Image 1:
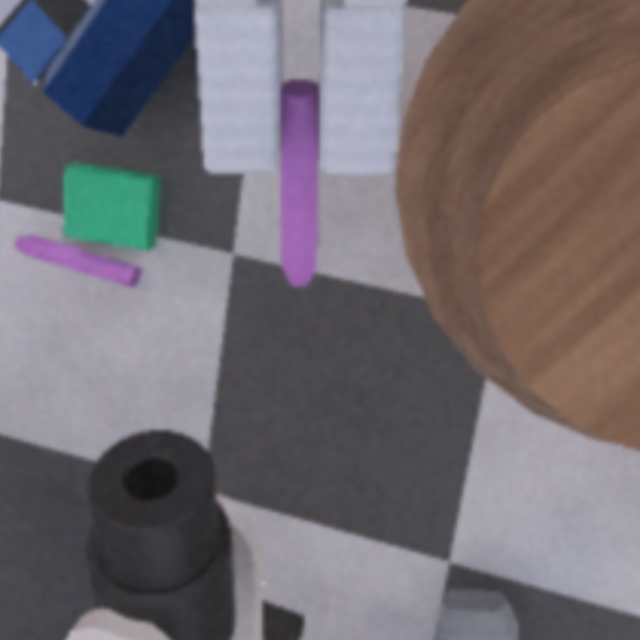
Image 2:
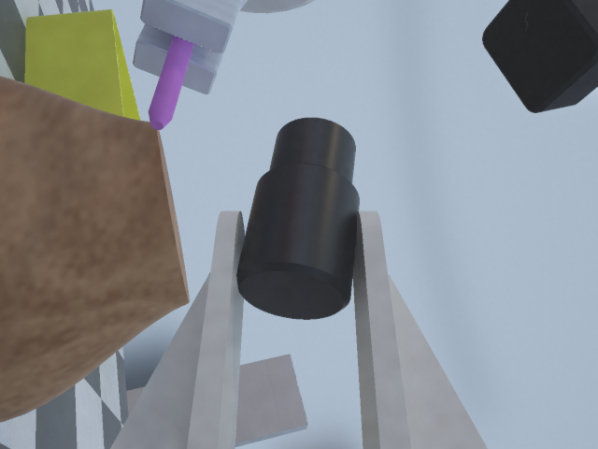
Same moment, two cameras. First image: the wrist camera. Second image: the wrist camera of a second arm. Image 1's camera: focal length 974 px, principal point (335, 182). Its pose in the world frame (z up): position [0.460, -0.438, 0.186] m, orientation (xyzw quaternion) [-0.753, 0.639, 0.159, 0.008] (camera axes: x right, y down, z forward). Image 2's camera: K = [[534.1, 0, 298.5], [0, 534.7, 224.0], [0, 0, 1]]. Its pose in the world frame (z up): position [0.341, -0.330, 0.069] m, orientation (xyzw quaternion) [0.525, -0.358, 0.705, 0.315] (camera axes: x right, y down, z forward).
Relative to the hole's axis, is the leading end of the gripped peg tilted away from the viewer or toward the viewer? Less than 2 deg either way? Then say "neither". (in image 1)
Toward
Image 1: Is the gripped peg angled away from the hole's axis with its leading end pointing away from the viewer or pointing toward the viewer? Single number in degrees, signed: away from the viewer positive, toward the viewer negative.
-2.9
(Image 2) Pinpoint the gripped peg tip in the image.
(157, 125)
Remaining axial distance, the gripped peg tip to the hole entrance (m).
0.0053 m
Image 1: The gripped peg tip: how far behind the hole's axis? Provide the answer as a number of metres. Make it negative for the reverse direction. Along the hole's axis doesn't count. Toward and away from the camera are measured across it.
+0.0258
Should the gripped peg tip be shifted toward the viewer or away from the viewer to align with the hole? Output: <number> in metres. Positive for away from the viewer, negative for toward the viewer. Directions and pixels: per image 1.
-0.0258
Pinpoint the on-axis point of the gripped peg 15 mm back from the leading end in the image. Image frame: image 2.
(173, 72)
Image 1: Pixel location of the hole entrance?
(151, 476)
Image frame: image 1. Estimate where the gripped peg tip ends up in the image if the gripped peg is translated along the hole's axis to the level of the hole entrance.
(298, 310)
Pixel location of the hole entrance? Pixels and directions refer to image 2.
(315, 144)
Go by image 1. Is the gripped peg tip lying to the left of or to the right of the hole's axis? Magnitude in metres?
0.0190 m right
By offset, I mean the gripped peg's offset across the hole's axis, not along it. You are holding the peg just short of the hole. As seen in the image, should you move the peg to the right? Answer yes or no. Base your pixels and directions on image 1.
No
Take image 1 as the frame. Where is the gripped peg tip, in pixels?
(299, 281)
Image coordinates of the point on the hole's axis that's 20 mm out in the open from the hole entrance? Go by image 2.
(328, 69)
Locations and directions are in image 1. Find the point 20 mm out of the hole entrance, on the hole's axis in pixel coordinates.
(135, 348)
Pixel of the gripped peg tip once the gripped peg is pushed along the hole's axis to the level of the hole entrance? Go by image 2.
(149, 145)
